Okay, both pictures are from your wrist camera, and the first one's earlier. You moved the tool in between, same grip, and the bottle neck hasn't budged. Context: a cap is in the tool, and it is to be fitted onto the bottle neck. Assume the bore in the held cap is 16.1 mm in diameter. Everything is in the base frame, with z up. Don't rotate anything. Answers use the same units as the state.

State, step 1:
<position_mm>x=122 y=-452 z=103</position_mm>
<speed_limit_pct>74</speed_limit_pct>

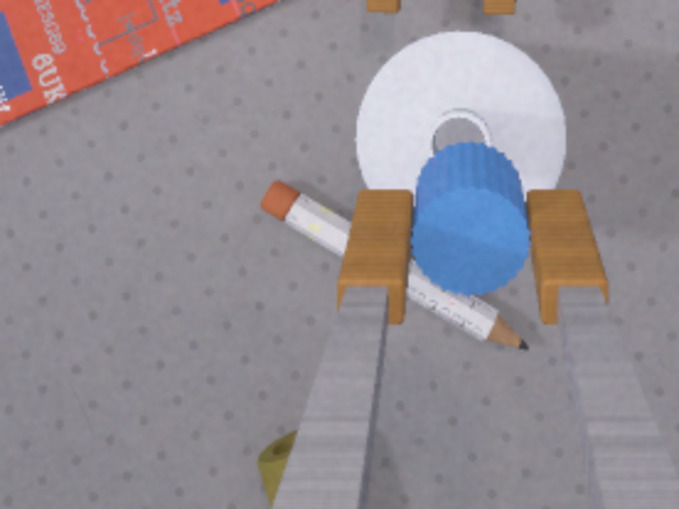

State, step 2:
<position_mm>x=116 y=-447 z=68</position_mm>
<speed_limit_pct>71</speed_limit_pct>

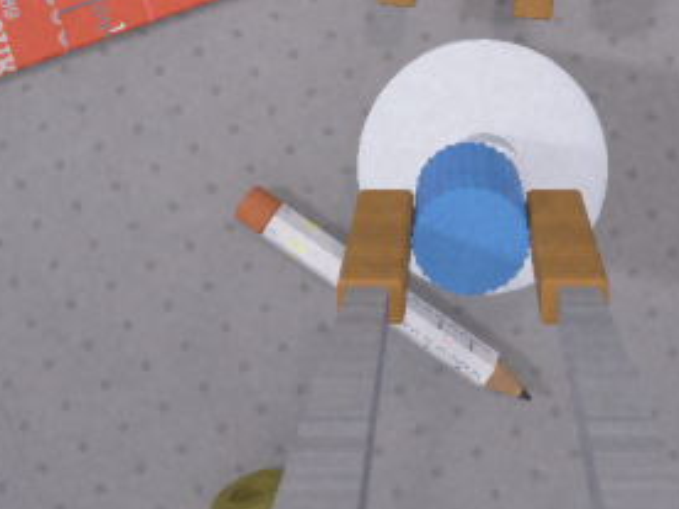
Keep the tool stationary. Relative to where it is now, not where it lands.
x=0 y=0 z=0
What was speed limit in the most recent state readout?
71%
